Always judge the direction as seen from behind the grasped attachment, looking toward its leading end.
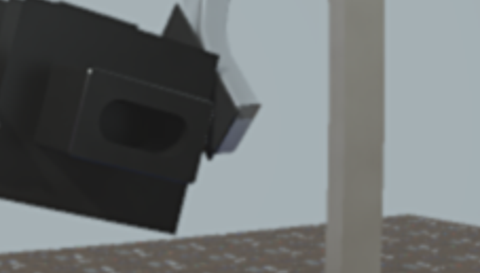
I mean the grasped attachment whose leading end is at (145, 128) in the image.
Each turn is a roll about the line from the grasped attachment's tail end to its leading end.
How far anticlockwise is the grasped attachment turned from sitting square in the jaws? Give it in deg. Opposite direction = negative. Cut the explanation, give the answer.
17
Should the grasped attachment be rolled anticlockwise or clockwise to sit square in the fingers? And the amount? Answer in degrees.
17° clockwise
